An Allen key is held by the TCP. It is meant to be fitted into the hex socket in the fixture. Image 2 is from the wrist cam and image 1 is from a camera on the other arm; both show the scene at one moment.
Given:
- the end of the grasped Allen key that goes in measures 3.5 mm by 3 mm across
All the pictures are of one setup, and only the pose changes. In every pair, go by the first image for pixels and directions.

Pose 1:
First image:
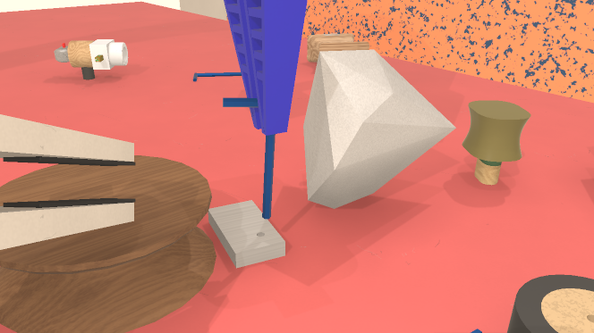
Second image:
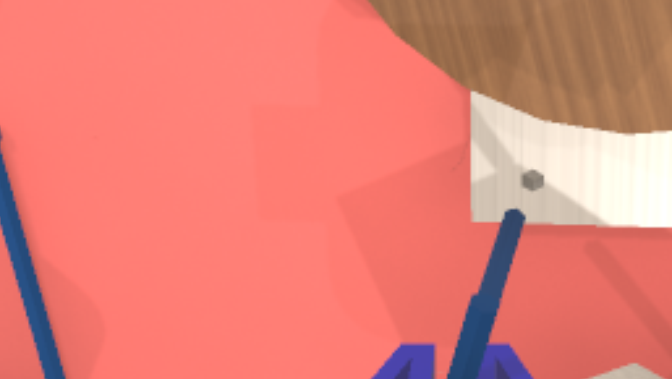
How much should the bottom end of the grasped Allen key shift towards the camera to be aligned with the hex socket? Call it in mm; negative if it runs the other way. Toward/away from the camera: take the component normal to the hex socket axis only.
-1.3
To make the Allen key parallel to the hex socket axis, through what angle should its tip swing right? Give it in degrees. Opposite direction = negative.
3
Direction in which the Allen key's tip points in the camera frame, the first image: [-0.08, 0.86, 0.50]

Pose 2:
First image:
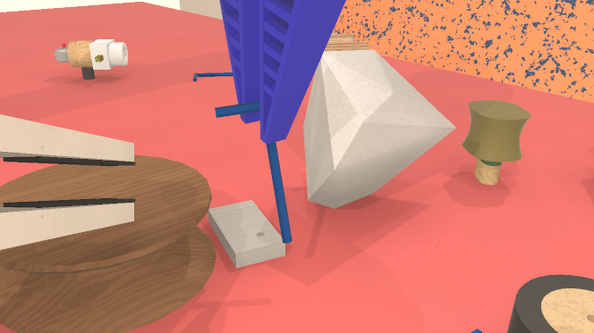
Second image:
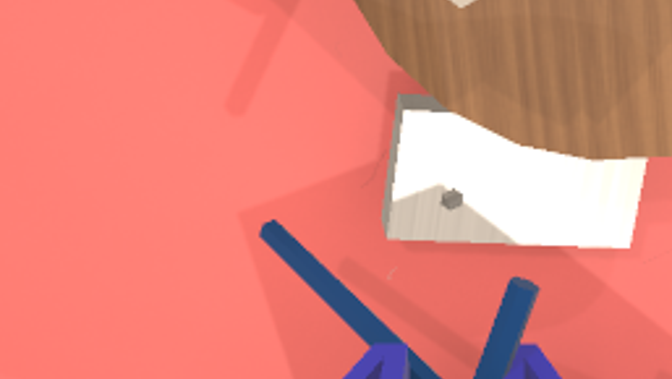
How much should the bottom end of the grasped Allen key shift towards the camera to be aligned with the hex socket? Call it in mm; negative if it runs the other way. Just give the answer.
-25.5
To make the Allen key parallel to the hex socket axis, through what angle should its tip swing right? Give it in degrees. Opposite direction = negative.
-9
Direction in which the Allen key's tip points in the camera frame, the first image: [0.16, 0.98, 0.08]

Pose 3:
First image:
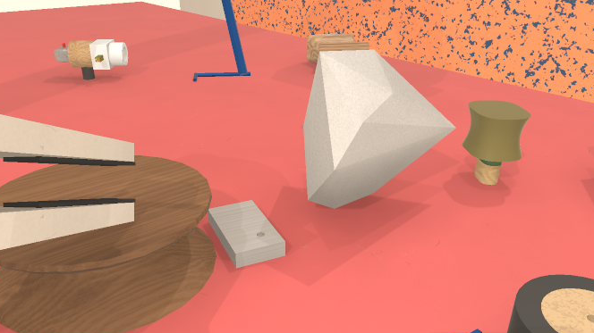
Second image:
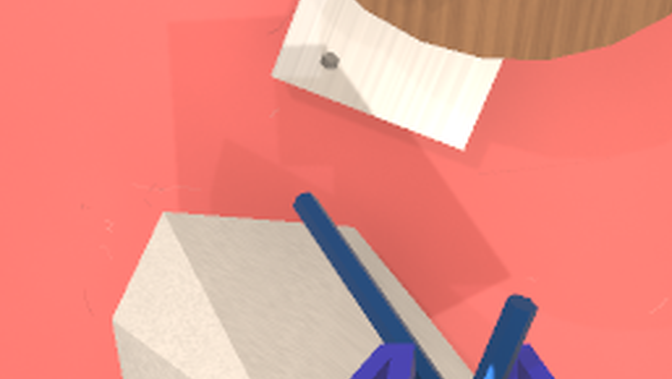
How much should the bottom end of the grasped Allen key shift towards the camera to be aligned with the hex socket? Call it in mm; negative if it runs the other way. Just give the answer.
2.7
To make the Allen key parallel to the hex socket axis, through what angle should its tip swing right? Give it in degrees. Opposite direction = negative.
-11
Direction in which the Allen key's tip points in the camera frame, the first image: [0.23, 0.97, -0.02]

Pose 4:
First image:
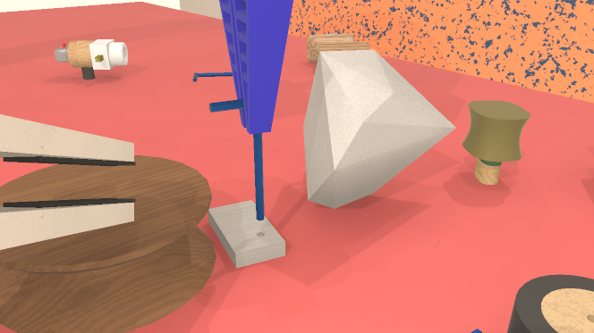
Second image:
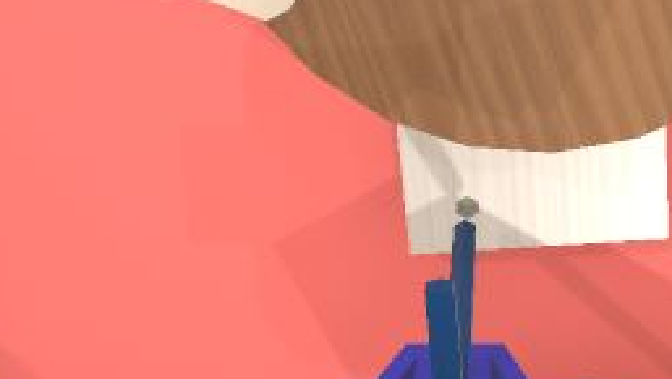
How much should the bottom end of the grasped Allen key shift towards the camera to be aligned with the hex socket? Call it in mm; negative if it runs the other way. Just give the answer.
0.0
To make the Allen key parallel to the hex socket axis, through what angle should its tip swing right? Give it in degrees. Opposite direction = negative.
0
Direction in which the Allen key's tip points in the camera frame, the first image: [-0.01, 0.90, 0.44]

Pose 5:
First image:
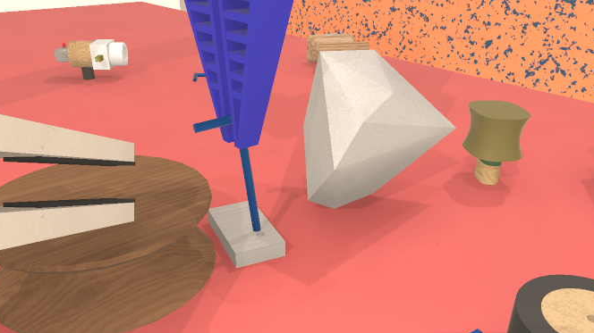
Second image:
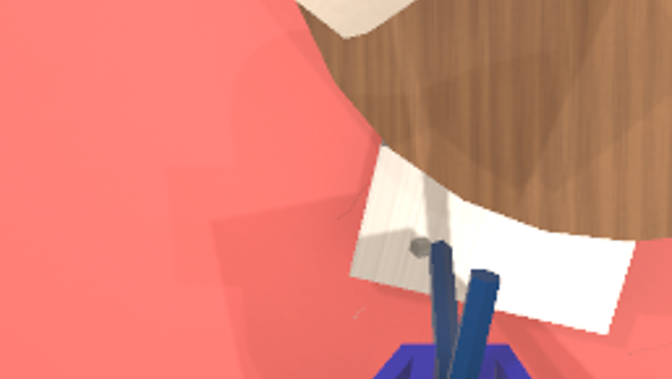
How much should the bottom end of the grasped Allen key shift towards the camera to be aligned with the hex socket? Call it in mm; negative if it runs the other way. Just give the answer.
2.3
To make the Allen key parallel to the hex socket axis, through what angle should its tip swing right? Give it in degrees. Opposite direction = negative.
-6
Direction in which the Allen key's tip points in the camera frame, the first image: [0.10, 0.90, 0.43]

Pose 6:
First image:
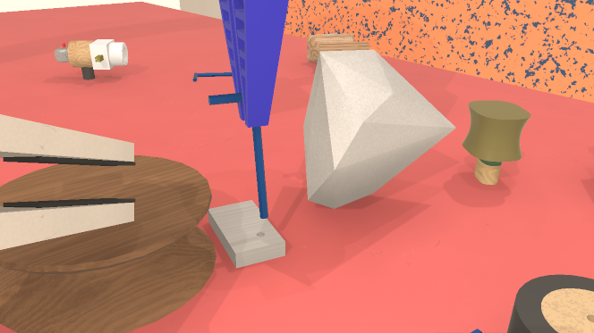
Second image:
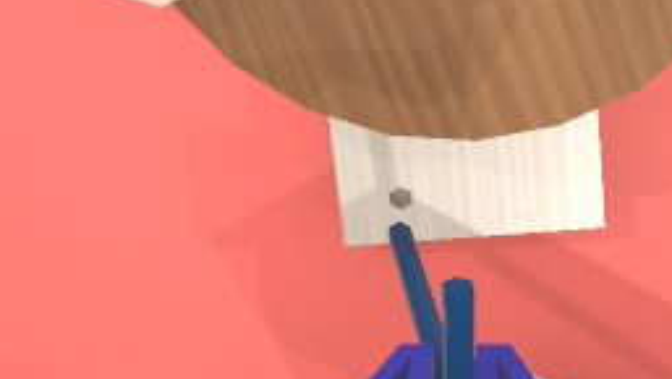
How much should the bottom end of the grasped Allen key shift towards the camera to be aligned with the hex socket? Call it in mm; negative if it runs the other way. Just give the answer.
0.7
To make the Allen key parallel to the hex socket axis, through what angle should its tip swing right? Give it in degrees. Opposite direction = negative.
-3
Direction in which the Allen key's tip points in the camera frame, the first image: [0.06, 0.96, 0.26]
